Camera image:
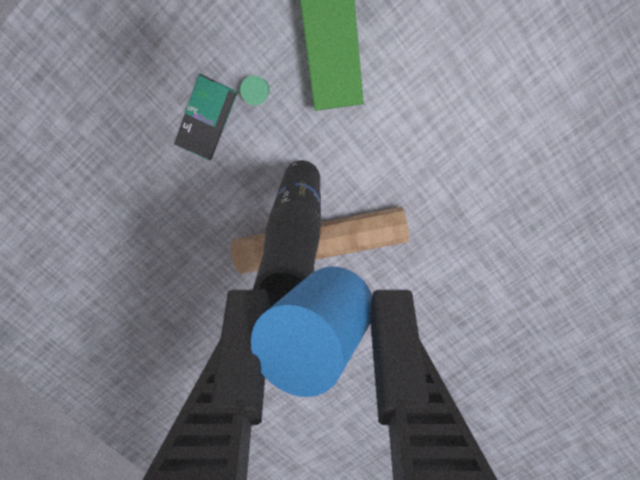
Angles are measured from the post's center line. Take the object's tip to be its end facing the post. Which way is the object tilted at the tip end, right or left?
Right
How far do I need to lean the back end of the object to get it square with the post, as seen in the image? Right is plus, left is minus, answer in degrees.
20°
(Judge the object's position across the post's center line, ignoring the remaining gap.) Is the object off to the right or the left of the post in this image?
The right
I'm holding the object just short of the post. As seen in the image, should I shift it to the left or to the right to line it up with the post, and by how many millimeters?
To the left, 15 mm
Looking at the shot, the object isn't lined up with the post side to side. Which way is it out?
Right
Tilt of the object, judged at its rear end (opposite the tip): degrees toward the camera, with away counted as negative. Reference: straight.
6°
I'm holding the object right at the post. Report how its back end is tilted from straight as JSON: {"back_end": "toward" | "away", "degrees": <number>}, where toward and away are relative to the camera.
{"back_end": "toward", "degrees": 6}
